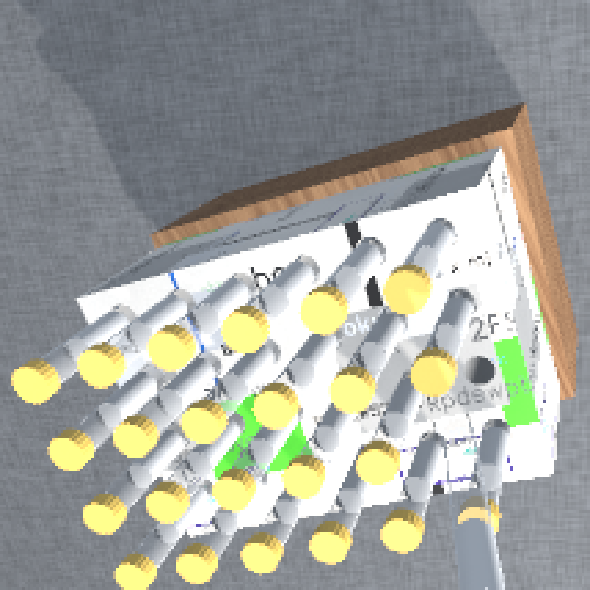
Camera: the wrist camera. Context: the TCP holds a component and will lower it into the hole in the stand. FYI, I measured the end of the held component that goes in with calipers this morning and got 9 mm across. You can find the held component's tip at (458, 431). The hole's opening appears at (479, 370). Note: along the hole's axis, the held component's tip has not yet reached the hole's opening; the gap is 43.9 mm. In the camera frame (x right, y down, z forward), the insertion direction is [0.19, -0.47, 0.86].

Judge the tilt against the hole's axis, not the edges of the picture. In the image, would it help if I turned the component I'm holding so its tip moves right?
Yes

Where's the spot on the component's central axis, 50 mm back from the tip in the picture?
(474, 536)

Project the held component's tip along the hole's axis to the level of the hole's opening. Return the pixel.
(476, 369)
